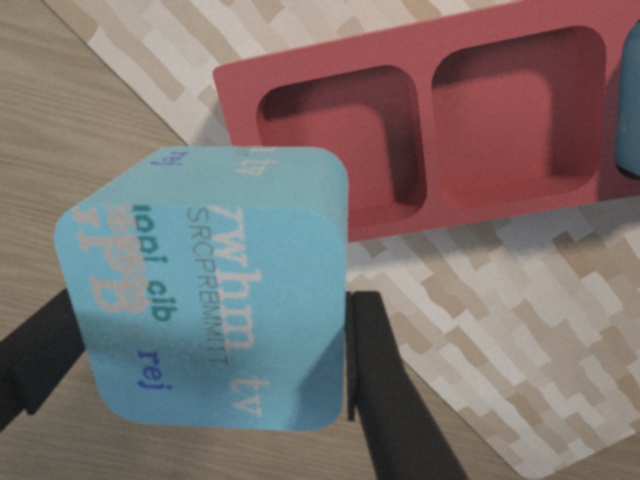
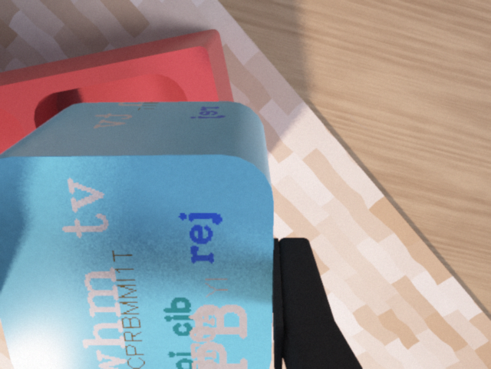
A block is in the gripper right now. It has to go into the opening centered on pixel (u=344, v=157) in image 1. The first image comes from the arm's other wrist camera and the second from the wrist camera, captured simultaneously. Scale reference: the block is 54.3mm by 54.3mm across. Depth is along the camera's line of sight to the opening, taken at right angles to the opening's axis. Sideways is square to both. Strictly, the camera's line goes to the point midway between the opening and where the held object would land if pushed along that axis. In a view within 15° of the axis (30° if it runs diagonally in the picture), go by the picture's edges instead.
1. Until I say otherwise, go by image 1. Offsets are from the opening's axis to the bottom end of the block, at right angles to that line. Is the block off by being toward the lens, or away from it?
Away from the lens, 15 mm.
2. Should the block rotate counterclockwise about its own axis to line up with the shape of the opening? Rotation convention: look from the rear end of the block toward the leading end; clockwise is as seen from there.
yes
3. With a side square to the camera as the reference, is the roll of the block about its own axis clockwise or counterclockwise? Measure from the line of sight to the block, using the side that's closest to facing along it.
counterclockwise
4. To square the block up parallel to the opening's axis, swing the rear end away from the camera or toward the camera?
toward
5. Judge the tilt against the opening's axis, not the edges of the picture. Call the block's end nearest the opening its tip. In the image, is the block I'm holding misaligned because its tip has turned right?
Yes
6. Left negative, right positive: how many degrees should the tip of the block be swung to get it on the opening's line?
-1.7°
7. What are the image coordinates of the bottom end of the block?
(250, 242)
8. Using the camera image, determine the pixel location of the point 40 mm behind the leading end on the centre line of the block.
(209, 331)
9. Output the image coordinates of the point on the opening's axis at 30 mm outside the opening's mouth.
(345, 180)
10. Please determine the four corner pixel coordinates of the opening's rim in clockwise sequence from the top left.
(248, 92), (413, 58), (430, 215), (285, 239)
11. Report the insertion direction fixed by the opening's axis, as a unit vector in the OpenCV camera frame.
[0.03, -0.42, 0.91]
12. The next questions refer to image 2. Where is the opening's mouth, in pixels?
(124, 158)
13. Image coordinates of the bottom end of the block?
(164, 200)
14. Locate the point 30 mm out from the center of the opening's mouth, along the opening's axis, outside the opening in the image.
(100, 192)
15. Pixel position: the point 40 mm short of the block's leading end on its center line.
(132, 288)
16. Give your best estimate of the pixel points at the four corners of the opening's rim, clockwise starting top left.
(24, 98), (179, 68), (216, 213), (78, 235)
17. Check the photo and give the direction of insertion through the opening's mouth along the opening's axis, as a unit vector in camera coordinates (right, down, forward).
[0.03, -0.42, 0.91]
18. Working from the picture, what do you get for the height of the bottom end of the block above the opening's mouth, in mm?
56 mm
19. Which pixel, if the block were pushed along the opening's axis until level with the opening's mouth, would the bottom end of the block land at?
(192, 134)
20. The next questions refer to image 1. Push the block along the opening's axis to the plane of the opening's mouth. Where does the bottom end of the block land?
(274, 182)
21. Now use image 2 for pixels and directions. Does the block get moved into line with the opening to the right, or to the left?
left
